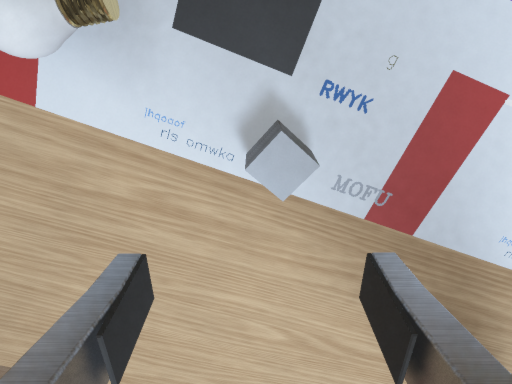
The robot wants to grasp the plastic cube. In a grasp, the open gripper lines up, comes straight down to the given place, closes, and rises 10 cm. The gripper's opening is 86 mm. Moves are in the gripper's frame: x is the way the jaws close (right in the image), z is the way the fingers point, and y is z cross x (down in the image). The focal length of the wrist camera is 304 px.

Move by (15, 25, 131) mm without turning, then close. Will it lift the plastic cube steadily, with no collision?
No

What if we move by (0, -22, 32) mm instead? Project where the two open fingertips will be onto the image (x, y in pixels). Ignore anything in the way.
(165, 193) and (347, 192)

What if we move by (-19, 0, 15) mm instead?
(118, 254) and (308, 253)
